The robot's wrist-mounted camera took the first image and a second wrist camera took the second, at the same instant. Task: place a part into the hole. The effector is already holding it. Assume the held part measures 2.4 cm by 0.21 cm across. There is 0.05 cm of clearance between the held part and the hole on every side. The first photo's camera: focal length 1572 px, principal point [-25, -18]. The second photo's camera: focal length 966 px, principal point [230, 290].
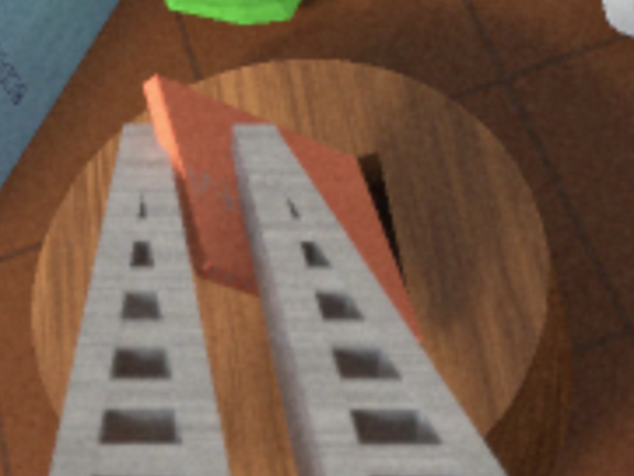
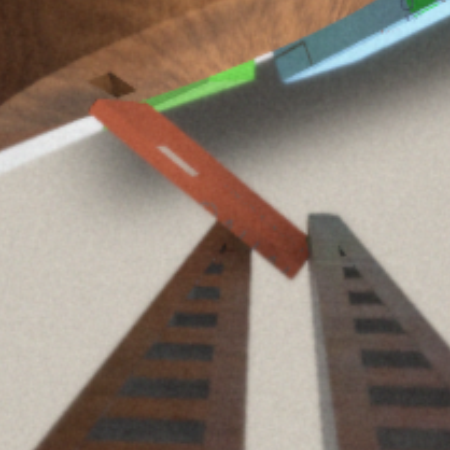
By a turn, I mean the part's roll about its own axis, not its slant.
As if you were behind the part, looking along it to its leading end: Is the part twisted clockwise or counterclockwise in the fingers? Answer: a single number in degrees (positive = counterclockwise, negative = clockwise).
+13
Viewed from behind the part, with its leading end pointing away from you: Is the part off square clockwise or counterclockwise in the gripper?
Counterclockwise
